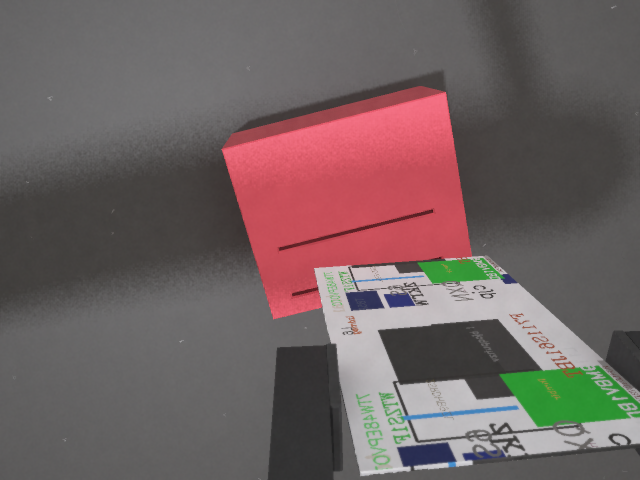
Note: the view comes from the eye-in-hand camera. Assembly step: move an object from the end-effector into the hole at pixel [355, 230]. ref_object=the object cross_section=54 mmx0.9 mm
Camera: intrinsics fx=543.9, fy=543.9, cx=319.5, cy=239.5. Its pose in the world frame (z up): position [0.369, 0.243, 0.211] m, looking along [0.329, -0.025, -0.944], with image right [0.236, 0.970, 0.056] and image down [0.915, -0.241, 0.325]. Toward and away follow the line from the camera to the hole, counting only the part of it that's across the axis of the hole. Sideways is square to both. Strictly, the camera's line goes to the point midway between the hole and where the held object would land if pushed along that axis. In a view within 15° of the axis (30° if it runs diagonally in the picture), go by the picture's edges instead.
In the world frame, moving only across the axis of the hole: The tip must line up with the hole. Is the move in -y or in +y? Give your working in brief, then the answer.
Move right ≈ -9.0 mm, along [-0.20, 0.98, 0.00]
Move away from the camera ≈ -8.1 mm, along [0.98, 0.20, 0.00]
y: -9.0 × 0.98 + -8.1 × 0.2 = -10.4 mm
So: -y
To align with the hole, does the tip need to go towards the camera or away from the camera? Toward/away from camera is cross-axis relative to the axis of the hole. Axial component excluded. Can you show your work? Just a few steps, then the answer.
Tip at [401, 262], hole at [355, 230]
Gap along the axis ≈ 21.9 mm
Pushed straight in, it lands at [389, 239]
Its miss has a component of 22.0 px away from the camera
Scale that way ≈ 2.73 px/mm
Offset = 22.0 / 2.73 = 8.1 mm
So: towards
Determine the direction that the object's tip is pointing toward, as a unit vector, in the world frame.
[0.00, -0.04, -1.00]
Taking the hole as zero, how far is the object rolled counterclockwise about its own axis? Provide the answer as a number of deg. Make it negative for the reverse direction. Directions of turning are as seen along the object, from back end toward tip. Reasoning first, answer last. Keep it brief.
Across its tip, its midline runs from [318, 268] to [482, 257]
Matched to the hole, that would run from [320, 284] to [482, 241]
So it's rolled about 11° clockwise
So: -11
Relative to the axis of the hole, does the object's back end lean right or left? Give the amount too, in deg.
2 degrees right
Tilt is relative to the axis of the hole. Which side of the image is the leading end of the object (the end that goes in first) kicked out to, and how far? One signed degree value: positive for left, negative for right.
2°
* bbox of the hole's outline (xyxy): [281, 210, 430, 250]
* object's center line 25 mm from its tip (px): [423, 296]
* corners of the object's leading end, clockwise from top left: [318, 267], [482, 255], [482, 258], [318, 270]
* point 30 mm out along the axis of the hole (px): [368, 262]
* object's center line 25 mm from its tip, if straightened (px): [420, 297]
